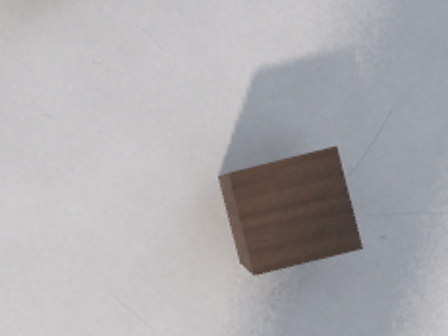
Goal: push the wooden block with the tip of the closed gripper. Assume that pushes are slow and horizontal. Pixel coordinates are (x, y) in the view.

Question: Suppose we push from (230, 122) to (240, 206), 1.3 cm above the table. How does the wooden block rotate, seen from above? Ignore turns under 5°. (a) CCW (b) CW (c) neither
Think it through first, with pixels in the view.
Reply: In the view, it goes mostly down.
The center of mass is at (284, 209). Projected to the push's height, it's at (279, 208).
The push's line passes left of the center of mass.
Pushing down, left of the center of mass, turns it counterclockwise.
Answer: a
